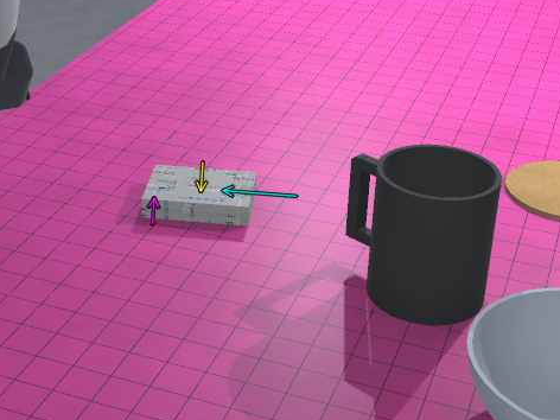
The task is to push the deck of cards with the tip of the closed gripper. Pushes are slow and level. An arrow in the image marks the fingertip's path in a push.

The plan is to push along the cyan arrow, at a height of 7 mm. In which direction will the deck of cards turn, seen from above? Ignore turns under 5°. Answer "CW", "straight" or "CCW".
CCW
